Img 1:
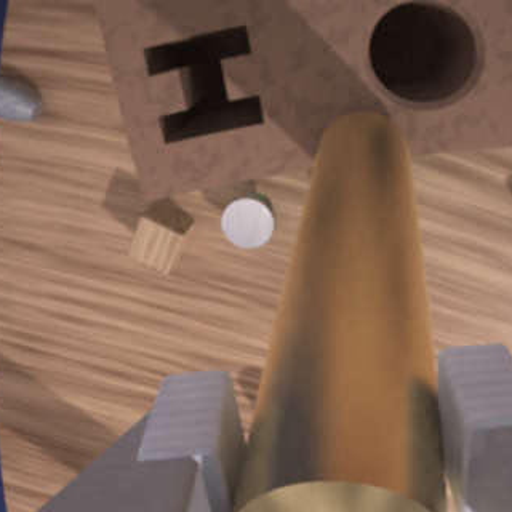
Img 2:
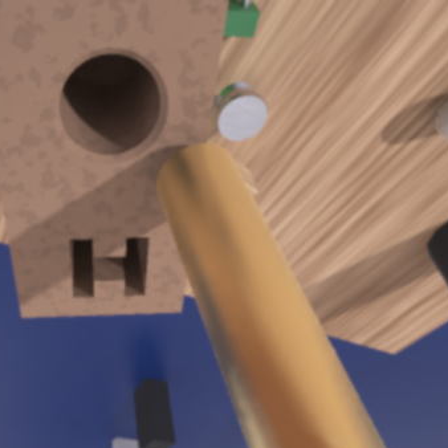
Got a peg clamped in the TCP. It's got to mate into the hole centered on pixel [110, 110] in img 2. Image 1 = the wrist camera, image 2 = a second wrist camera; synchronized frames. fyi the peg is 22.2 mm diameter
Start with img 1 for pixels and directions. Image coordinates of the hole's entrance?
[424, 51]
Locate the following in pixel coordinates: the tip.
[363, 151]
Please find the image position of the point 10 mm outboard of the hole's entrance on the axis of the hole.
[433, 53]
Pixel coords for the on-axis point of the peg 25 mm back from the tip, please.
[361, 189]
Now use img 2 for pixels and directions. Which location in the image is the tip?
[192, 173]
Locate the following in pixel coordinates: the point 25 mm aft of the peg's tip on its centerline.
[219, 234]
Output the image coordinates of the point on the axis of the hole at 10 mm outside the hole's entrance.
[112, 128]
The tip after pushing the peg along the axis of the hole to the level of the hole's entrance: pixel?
[191, 170]
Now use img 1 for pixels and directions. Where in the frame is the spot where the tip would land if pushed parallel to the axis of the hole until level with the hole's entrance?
[363, 150]
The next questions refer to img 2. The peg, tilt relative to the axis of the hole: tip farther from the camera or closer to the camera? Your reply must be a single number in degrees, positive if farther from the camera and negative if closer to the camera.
-9
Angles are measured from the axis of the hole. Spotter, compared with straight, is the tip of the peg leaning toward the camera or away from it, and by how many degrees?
Toward the camera, 9°
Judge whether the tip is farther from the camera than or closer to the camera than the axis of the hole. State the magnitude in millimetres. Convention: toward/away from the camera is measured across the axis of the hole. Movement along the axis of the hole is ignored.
24 mm farther
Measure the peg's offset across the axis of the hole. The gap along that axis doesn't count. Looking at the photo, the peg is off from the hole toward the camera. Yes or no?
No
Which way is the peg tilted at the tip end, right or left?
Left
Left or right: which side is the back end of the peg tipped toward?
Right
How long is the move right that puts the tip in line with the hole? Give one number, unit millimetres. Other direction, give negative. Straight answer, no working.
-17
